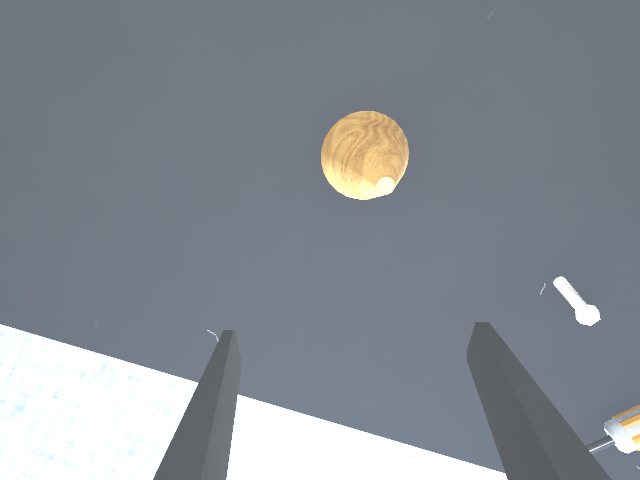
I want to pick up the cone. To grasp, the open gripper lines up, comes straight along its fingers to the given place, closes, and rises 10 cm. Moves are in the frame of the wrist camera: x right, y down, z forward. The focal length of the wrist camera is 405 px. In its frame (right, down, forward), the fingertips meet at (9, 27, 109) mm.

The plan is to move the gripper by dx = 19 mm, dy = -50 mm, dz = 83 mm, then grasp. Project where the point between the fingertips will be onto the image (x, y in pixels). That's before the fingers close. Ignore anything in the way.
(380, 191)

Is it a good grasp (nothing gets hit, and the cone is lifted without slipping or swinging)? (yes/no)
yes
